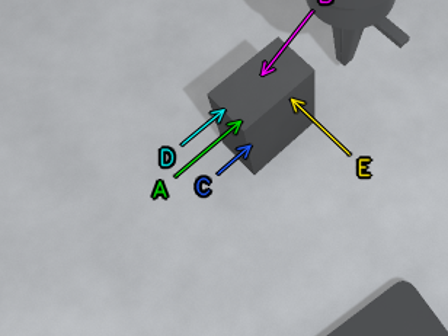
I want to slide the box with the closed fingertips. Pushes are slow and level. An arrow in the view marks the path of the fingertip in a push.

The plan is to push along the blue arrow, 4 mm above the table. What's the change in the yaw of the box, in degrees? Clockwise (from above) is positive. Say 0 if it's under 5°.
0
